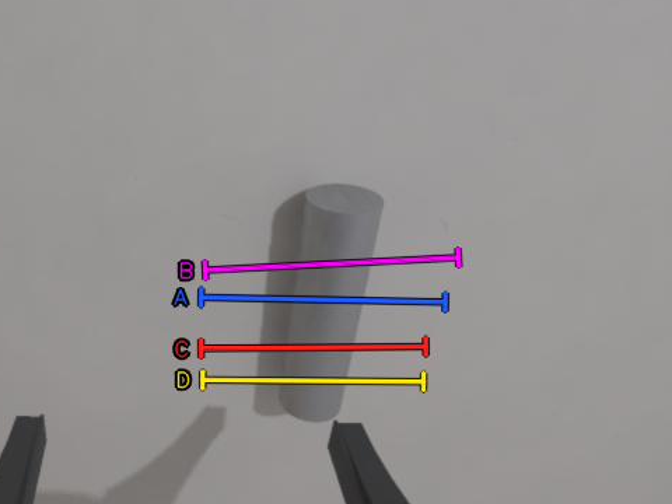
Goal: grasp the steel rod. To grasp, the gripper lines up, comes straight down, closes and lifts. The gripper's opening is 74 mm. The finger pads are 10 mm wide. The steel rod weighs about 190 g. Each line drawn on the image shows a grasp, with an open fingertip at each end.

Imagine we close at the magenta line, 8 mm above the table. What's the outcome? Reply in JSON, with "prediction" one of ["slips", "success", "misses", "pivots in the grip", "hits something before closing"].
{"prediction": "success"}
